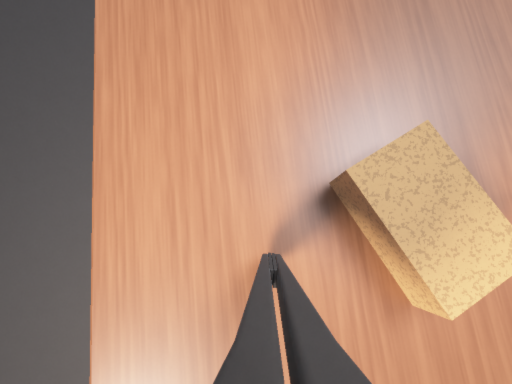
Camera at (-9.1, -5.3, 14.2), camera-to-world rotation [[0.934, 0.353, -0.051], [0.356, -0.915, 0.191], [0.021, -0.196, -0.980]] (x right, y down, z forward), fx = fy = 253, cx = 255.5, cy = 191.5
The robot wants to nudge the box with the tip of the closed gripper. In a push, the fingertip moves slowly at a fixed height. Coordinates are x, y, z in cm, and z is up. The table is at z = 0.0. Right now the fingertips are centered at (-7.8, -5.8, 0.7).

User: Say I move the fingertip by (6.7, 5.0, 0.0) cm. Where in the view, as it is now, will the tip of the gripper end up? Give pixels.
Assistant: (417, 217)

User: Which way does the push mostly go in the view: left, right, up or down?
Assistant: right

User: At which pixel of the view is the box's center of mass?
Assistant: (420, 215)

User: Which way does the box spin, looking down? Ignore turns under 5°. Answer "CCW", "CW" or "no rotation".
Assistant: no rotation

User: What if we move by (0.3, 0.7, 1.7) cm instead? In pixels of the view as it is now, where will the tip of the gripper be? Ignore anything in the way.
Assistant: (286, 251)

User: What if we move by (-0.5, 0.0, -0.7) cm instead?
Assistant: (261, 256)

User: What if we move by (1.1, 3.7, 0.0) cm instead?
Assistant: (313, 202)

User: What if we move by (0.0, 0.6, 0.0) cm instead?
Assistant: (274, 249)
